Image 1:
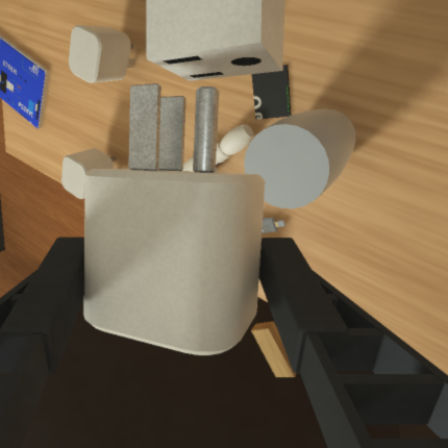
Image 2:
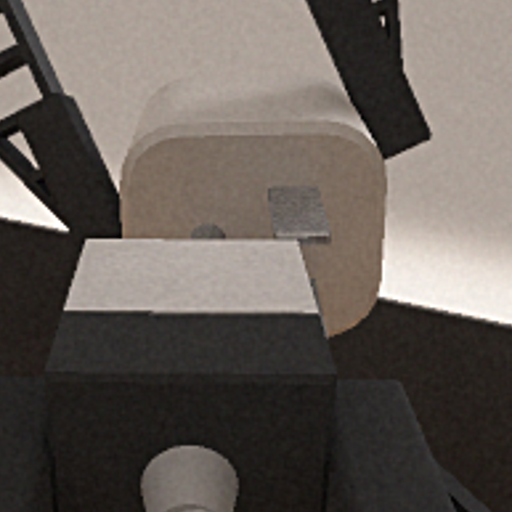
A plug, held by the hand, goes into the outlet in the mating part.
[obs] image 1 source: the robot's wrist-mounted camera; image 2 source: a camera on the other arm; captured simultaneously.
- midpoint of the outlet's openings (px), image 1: [218, 65]
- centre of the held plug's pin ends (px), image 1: [181, 89]
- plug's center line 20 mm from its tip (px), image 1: [178, 183]
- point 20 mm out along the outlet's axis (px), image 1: [216, 162]
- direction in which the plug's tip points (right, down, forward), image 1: [0.04, -0.99, -0.11]
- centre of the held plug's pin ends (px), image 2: [256, 292]
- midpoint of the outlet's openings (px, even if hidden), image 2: [191, 325]
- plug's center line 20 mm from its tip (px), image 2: [252, 231]
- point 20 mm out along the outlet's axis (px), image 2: [191, 259]
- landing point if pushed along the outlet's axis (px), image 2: [259, 309]
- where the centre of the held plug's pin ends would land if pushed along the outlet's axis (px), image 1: [181, 67]

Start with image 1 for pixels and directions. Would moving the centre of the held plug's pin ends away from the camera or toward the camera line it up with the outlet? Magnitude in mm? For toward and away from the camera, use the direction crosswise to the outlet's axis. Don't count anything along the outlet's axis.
1.1 mm toward

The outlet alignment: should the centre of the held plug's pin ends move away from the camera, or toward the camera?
toward

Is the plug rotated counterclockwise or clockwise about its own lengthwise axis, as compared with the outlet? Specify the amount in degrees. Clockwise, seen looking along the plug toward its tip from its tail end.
2 degrees clockwise

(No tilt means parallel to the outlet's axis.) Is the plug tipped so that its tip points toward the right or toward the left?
Its tip points toward the right.

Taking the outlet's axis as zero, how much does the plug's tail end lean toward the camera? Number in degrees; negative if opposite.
0

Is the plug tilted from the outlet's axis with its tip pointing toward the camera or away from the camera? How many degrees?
0 degrees
